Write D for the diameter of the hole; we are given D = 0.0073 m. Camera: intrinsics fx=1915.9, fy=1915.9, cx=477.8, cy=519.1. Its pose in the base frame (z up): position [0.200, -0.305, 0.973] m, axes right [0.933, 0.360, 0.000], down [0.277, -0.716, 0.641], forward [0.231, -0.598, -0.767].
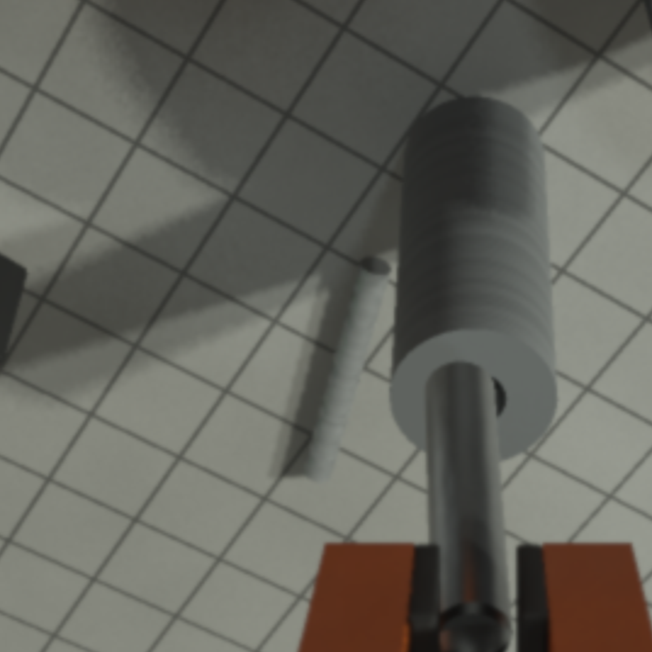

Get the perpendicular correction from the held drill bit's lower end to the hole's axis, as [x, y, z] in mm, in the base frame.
[5.8, -11.2, 0.0]

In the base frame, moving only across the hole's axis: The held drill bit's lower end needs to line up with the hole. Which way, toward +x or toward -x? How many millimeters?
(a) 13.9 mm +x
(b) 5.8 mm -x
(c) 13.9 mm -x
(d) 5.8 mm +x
d

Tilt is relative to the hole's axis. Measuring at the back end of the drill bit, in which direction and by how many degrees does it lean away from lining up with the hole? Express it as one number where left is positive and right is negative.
-2°

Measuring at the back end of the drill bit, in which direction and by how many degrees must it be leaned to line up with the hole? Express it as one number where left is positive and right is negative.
+2°

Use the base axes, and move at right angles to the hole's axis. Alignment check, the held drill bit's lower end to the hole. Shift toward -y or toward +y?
-y

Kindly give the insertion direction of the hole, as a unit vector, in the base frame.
[0.00, 0.00, -1.00]

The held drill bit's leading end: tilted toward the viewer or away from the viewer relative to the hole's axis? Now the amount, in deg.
Away, 2°

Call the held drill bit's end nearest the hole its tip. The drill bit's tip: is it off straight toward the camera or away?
Away, by 2°.

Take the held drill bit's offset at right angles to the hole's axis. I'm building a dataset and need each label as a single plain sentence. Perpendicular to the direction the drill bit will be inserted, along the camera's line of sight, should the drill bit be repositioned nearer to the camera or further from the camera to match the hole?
It should be repositioned further from the camera.

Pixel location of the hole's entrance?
[473, 399]

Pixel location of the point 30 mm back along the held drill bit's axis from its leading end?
[468, 579]

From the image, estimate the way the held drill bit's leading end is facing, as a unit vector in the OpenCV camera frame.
[-0.04, -0.62, 0.79]

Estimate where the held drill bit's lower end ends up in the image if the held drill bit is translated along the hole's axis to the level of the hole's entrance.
[460, 303]

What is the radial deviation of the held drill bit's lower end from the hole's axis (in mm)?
12.6 mm
